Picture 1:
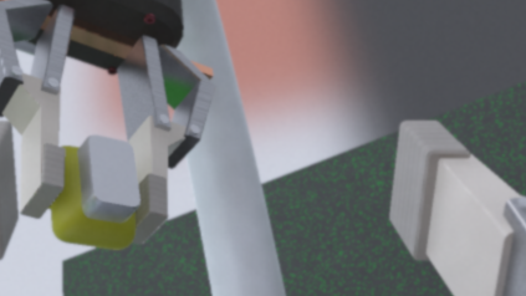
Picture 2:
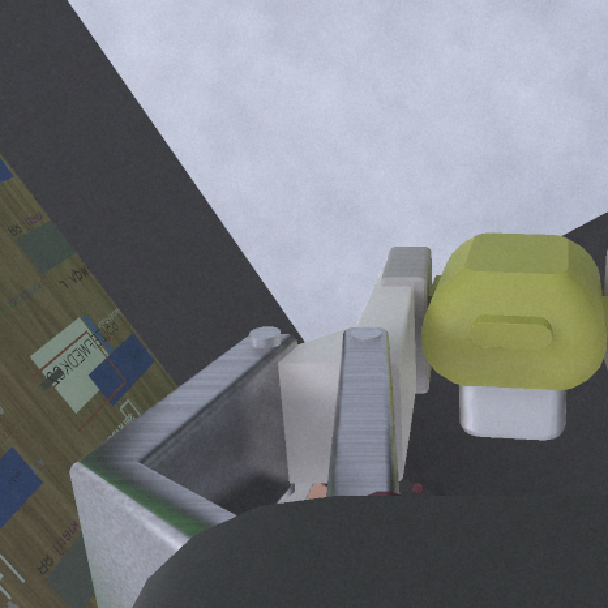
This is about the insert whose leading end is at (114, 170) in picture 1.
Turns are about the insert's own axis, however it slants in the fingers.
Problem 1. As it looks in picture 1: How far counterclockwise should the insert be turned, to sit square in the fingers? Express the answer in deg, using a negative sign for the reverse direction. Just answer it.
-6
